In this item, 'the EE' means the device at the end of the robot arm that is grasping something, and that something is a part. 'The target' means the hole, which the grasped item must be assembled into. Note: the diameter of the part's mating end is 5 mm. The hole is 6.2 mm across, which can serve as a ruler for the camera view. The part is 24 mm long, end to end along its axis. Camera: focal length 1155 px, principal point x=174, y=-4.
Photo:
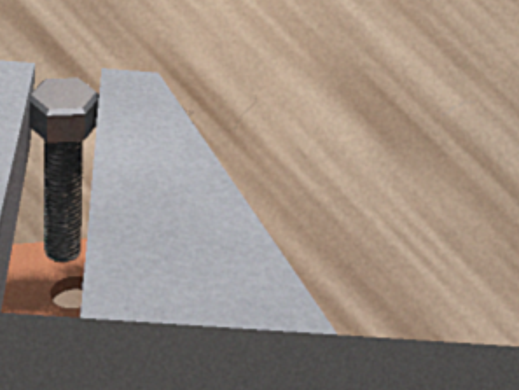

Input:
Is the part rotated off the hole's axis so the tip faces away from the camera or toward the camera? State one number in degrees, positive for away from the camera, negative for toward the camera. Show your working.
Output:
If it were straight, the part would be seen about 51° from end-on
It's seen about 50° from end-on
Its tail end leans 51 - 50 = 1° toward the camera, so its tip points away from the camera
Answer: 1
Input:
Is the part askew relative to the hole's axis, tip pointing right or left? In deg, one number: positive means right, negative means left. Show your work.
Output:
Tip at x=62, y=251
20 mm back along its center line: x=63, y=122
If it were straight, that would be at x=54, y=122
The difference has a component of 9.2 px right
At about 8.21 px/mm, that's 9.2 / 8.21 = 1.1 mm
Its tail end leans asin(1.1 / 20) = 3° that way, so its tip points left
Answer: -3
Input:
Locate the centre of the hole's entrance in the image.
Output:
x=73, y=291
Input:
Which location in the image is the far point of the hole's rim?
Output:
x=72, y=276
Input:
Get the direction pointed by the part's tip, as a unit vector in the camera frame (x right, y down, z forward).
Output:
[-0.05, 0.89, 0.46]
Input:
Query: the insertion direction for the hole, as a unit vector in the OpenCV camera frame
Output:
[0.01, 0.89, 0.46]
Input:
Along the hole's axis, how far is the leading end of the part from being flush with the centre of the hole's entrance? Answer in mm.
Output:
6.5 mm
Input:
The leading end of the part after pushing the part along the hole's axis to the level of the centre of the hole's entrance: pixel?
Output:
x=65, y=290
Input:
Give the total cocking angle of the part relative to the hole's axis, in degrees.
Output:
3
